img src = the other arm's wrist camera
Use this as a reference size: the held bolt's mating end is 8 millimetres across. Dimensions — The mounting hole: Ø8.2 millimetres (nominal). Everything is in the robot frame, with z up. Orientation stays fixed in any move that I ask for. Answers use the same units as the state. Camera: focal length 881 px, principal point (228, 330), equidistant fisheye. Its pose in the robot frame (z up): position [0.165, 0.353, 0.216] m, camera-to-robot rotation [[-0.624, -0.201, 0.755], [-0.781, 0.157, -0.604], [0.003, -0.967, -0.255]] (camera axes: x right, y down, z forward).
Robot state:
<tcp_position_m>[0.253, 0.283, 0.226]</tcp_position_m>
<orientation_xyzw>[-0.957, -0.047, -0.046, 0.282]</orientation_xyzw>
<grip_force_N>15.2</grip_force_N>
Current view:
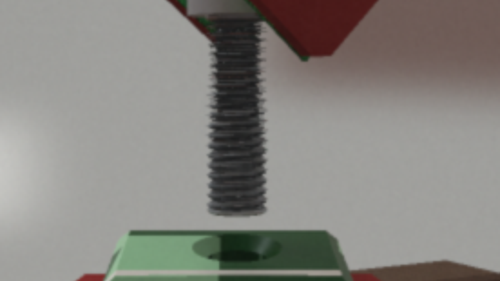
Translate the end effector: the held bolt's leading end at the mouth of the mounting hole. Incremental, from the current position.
[0.001, 0.000, -0.005]

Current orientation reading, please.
[-0.957, -0.047, -0.046, 0.282]
